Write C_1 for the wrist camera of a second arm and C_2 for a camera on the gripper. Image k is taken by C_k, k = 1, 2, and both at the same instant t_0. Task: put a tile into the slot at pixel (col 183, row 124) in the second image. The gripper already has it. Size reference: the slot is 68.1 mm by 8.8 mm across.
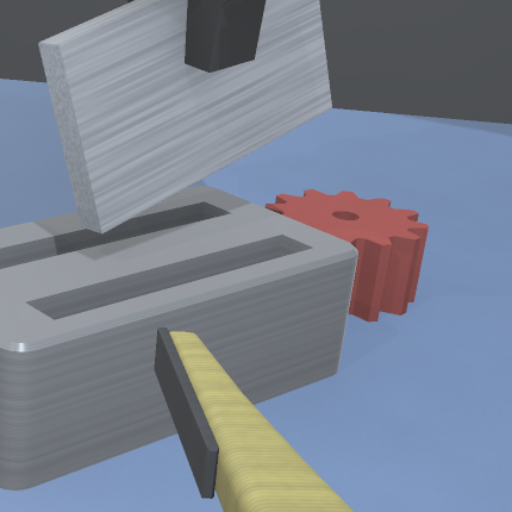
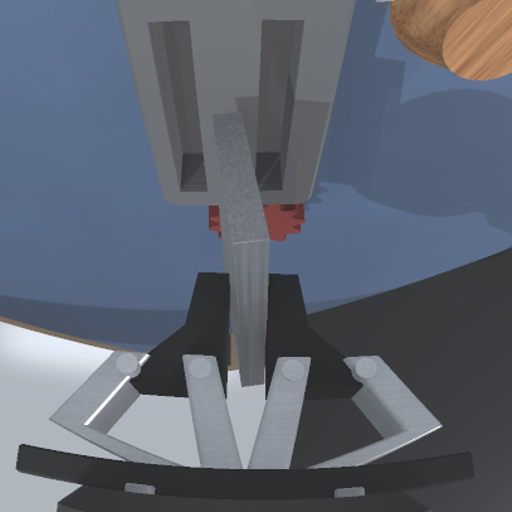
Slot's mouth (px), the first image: [179, 273]
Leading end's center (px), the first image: [213, 165]
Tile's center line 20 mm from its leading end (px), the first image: [197, 72]
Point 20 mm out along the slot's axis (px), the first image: [189, 175]
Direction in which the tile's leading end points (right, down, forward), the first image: [0.23, 0.86, 0.46]
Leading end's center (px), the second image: [231, 211]
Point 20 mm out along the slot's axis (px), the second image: [178, 191]
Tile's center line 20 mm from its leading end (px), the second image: [241, 270]
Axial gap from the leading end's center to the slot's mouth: 15.5 mm
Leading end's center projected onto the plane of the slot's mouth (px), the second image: [231, 164]
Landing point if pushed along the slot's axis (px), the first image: [205, 235]
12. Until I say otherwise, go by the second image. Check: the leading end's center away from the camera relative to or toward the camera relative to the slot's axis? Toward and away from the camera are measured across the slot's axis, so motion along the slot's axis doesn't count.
Away
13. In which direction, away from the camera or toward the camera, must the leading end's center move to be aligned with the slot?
Toward
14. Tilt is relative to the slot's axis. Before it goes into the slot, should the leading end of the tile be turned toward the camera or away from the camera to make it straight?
toward
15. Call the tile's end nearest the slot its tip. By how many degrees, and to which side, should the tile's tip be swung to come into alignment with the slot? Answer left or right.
6 degrees, right
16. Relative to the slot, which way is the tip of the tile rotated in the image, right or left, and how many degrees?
Left, 6 degrees
